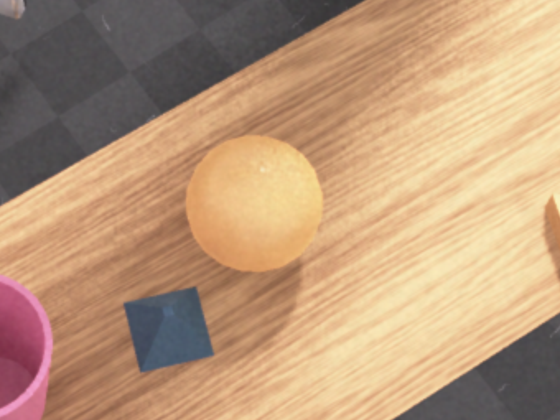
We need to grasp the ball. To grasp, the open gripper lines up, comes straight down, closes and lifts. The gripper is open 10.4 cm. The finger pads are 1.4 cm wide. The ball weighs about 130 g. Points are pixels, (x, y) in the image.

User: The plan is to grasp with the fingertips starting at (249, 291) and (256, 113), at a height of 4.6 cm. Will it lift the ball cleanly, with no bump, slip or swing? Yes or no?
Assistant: Yes
